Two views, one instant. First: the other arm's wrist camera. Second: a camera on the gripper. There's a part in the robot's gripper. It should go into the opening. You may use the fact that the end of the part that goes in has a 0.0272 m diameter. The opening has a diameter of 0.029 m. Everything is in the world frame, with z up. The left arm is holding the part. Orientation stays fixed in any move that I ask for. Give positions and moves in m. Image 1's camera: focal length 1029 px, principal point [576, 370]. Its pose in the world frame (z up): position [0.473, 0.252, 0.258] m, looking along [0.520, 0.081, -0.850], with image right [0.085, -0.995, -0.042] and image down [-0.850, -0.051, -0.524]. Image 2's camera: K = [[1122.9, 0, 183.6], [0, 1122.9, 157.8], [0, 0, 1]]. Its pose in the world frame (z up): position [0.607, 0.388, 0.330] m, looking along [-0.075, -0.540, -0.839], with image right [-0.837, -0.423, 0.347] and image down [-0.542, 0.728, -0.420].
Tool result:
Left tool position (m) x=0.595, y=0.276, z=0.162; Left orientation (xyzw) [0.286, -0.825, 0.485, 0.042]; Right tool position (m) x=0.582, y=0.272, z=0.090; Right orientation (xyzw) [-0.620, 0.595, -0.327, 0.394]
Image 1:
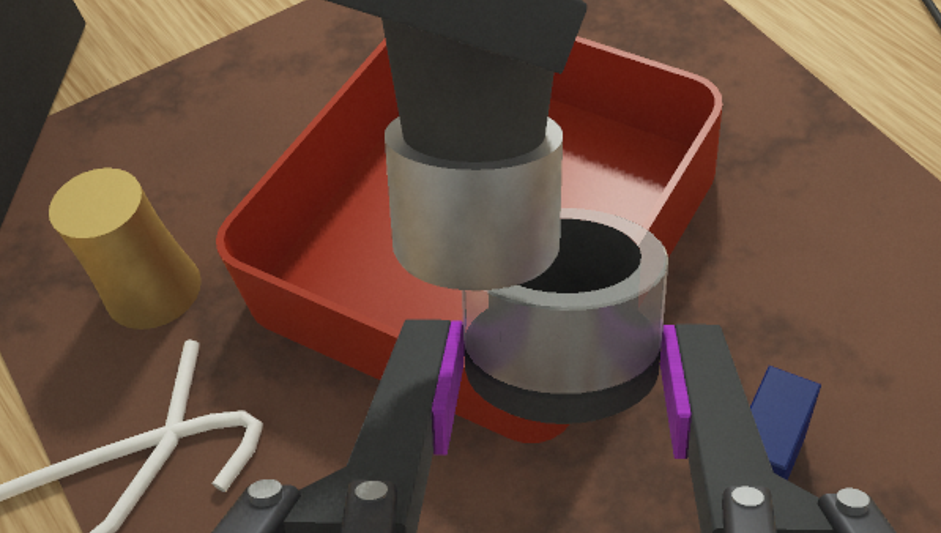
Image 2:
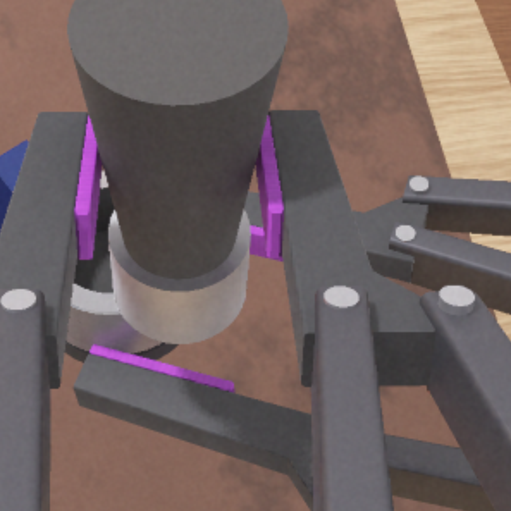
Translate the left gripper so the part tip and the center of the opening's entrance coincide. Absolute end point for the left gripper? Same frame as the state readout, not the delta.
x=0.611, y=0.264, z=0.142
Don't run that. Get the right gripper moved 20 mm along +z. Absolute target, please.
x=0.582, y=0.272, z=0.110
